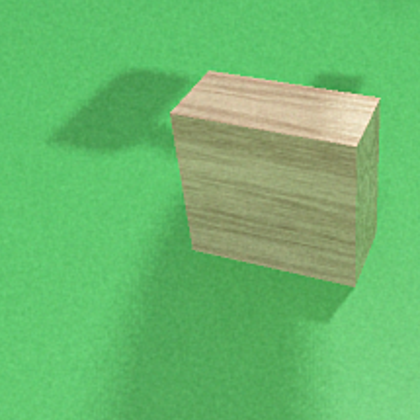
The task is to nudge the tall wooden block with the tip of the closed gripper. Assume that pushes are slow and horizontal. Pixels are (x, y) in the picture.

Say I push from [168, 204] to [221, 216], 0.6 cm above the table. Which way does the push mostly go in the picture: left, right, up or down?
right

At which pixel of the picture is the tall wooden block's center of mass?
[281, 178]

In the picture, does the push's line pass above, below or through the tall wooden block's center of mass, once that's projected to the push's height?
Through it

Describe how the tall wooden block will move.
It slides along with almost no turn.
